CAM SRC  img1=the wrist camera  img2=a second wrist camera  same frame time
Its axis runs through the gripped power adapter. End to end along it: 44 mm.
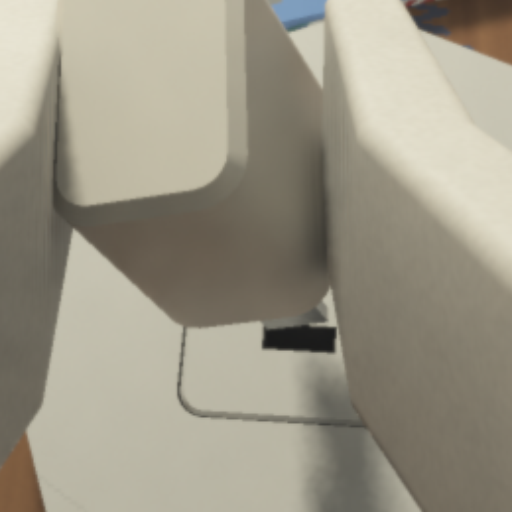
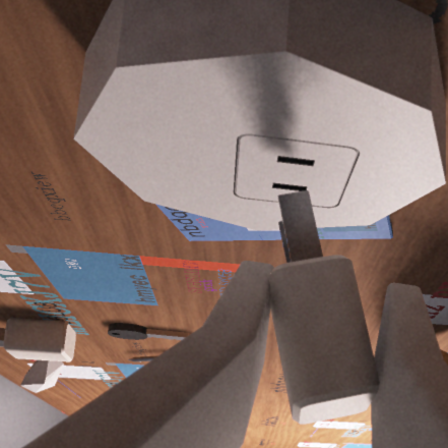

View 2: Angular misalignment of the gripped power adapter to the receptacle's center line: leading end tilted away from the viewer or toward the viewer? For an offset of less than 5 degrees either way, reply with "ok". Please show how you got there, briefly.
If it were straight, the gripped power adapter would be seen about 66° from end-on
It's seen about 65° from end-on
Its tail end leans 66 - 65 = 1° toward the viewer, so its leading end points away from the viewer
Final answer: ok
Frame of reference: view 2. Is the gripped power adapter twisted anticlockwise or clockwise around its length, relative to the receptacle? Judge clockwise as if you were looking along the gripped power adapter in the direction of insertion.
anticlockwise
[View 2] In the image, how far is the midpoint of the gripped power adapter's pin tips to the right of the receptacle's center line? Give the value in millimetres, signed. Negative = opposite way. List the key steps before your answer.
Leading end at (292, 206), receptacle at (292, 174)
Gap along the axis ≈ 7.8 mm
Pushed straight in, it lands at (294, 173)
Its miss has a component of 1.9 px to the right
Scale that way ≈ 4.72 px/mm
Offset = 1.9 / 4.72 = 0.4 mm
Final answer: +0.4
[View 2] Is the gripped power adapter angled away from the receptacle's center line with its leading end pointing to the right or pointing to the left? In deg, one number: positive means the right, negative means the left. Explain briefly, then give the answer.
Leading end at (292, 206)
30 mm back along its center line: (321, 342)
If it were straight, that would be at (284, 346)
The difference has a component of 36.5 px to the right
At about 5.01 px/mm, that's 36.5 / 5.01 = 7.3 mm
Its tail end leans asin(7.3 / 30) = 14° that way, so its leading end points to the left
Final answer: -14
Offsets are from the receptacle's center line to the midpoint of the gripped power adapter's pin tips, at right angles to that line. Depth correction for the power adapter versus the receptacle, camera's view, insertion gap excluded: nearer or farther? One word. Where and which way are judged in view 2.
farther
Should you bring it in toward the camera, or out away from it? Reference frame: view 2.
Out away from it
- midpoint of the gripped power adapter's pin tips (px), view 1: (296, 258)
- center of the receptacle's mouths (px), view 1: (302, 279)
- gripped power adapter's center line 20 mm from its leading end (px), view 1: (234, 182)
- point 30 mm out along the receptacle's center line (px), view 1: (290, 152)
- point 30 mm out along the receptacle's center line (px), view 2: (284, 309)
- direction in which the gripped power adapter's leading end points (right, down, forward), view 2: [-0.22, -0.95, 0.24]
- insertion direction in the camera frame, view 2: [0.03, -0.97, 0.24]
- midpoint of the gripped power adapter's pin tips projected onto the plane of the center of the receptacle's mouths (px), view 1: (299, 287)
